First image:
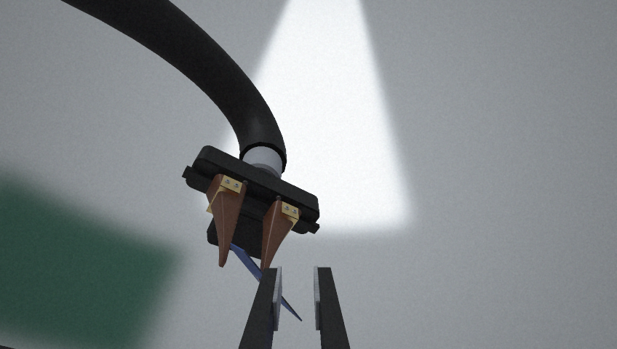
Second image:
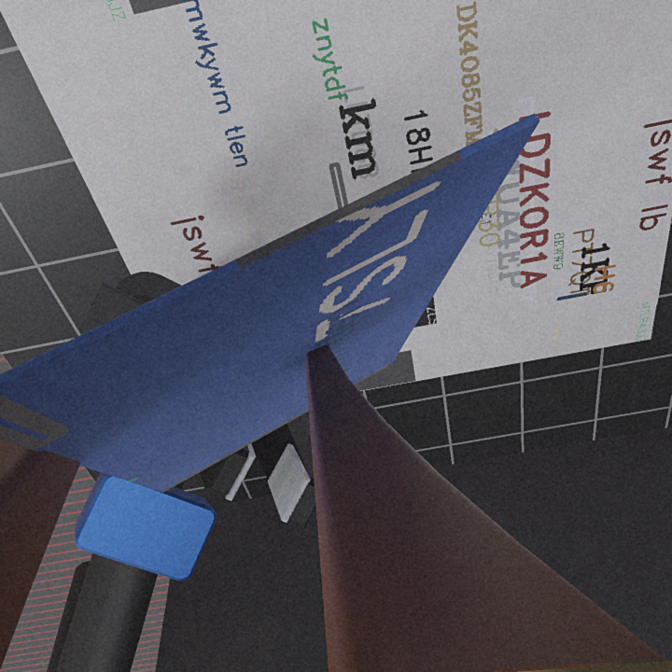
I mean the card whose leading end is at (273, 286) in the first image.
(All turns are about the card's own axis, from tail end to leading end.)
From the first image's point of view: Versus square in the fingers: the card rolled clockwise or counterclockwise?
clockwise
